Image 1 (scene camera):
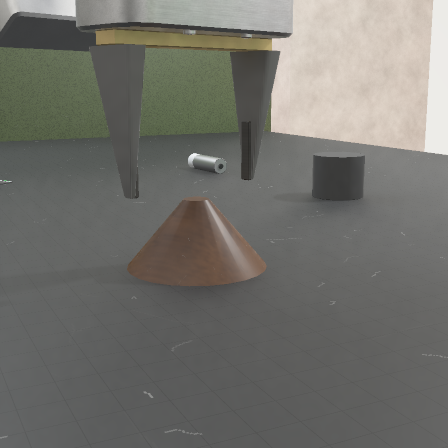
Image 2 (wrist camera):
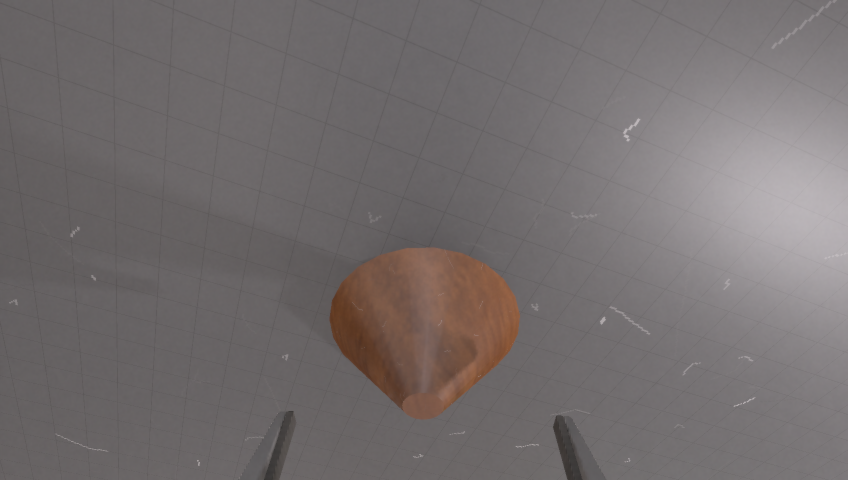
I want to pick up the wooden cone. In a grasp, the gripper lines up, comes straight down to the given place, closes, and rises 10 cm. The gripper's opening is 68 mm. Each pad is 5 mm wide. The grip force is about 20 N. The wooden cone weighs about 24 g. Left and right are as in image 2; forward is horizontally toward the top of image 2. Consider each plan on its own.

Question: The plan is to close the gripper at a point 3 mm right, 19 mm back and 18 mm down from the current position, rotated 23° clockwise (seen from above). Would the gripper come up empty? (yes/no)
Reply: yes

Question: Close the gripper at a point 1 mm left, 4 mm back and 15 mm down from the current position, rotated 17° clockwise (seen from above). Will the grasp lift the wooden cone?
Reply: No
